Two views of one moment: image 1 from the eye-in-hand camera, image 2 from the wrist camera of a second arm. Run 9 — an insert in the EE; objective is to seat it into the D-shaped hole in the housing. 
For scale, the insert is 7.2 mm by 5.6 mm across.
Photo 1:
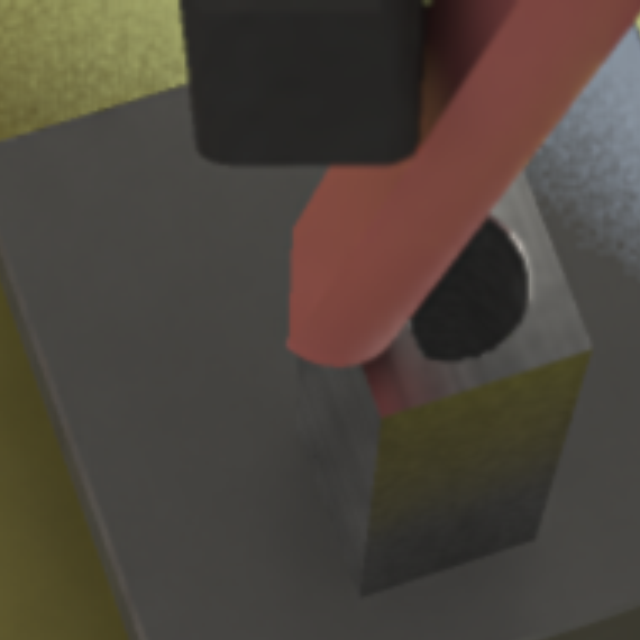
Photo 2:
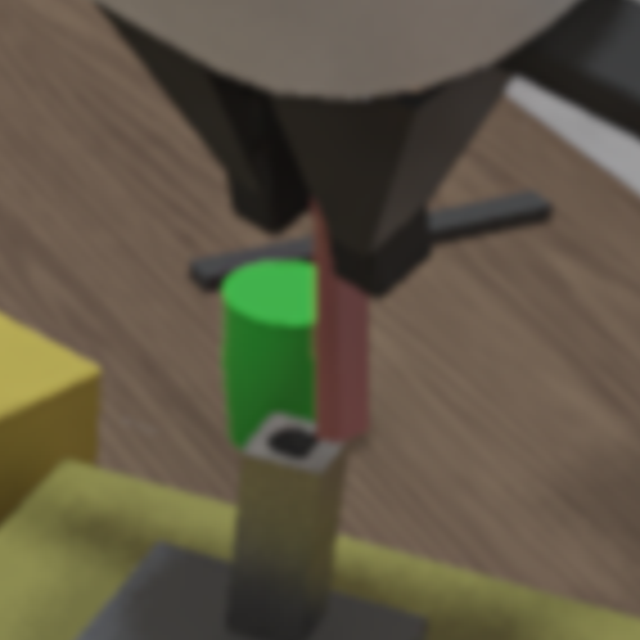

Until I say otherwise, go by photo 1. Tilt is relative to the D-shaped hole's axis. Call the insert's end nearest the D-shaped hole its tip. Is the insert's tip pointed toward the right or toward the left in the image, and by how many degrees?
Toward the left, 12.1°

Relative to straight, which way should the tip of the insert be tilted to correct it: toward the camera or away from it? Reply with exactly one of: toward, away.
toward

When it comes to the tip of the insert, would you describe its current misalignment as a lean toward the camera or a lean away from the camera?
Away

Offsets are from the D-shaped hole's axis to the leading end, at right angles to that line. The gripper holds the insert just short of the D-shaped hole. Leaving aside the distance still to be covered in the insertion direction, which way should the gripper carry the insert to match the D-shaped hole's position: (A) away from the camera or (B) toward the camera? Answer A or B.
A

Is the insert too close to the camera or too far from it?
Too close

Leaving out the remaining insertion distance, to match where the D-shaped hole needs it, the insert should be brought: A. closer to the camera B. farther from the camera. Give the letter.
B

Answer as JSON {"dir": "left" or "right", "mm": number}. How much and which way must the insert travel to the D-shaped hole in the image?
{"dir": "right", "mm": 6}

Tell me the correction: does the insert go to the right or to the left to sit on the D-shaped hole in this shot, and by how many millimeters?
To the right, 6 millimeters

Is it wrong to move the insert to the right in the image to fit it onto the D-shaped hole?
No

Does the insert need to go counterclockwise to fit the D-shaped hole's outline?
Yes

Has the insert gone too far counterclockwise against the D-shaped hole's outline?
No
